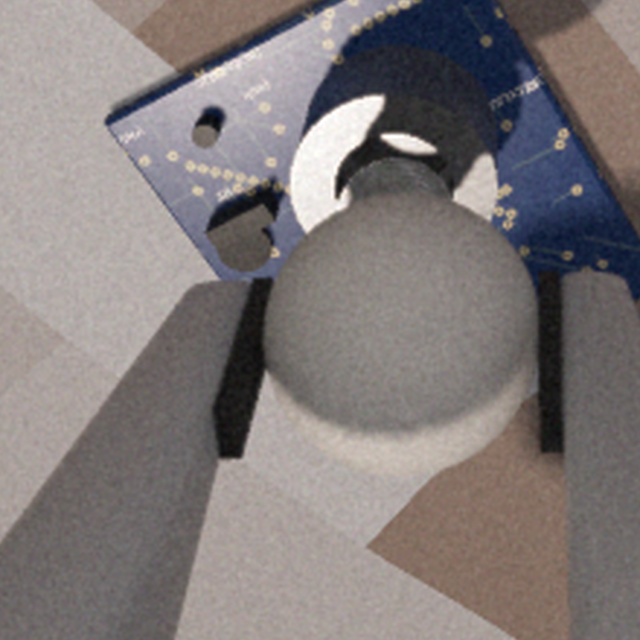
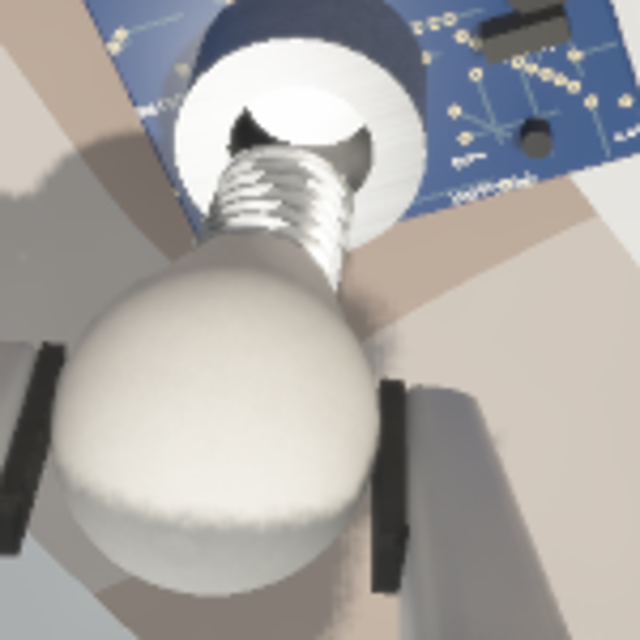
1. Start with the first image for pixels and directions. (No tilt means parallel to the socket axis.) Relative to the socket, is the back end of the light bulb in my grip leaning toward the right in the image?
Yes

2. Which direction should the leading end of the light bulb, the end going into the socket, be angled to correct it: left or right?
right

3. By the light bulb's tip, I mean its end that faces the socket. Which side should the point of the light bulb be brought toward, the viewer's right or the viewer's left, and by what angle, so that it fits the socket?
The viewer's right, 4°

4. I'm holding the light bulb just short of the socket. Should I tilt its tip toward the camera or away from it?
Toward the camera.

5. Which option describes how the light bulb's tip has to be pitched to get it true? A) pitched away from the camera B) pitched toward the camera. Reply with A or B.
B

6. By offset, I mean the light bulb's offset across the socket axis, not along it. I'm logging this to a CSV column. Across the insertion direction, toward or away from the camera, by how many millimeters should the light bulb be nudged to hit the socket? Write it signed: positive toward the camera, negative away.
-1
